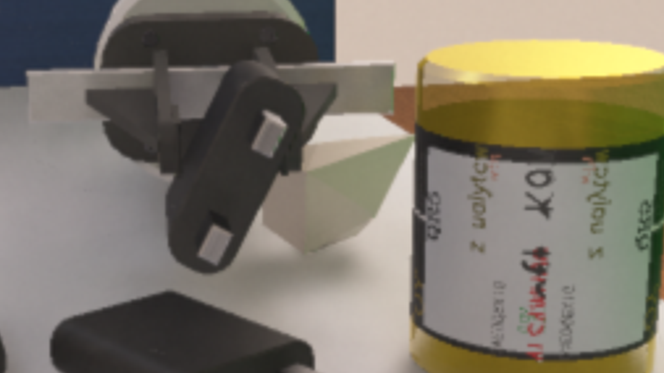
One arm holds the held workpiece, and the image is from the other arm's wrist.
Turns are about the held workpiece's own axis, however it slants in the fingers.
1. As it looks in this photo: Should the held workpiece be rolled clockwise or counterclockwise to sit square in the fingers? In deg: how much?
counterclockwise, 27°
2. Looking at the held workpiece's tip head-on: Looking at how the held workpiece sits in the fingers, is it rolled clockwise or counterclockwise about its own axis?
clockwise
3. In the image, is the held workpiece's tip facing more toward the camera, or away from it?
toward
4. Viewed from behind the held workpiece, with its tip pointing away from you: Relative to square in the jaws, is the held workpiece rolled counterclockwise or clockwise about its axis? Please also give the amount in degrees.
counterclockwise, 27°
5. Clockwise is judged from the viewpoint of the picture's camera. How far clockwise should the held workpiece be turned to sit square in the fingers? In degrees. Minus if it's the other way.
-27
